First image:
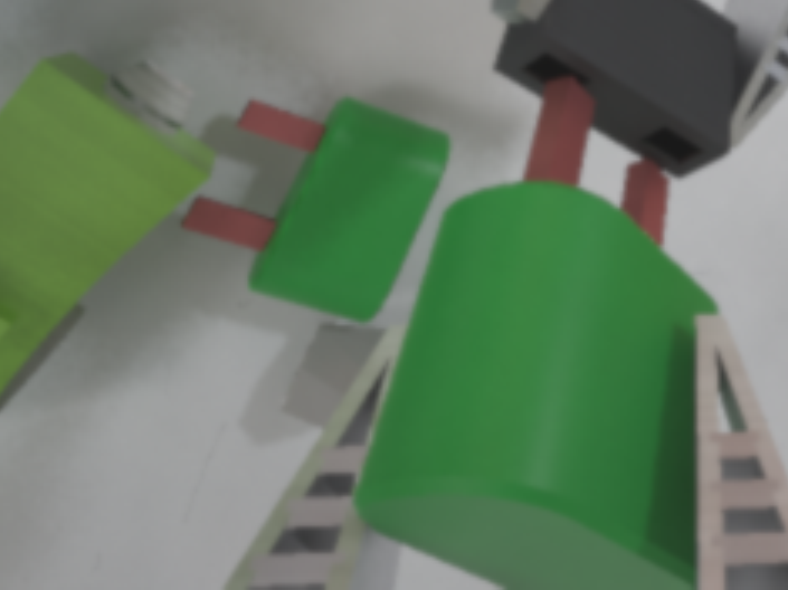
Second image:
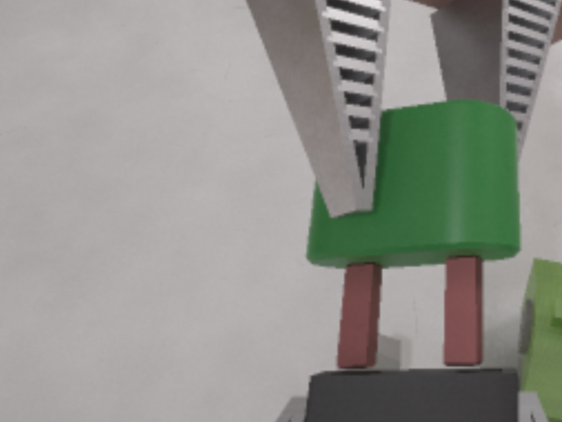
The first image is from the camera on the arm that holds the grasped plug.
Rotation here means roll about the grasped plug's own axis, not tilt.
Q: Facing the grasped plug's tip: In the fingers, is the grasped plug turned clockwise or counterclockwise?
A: Clockwise
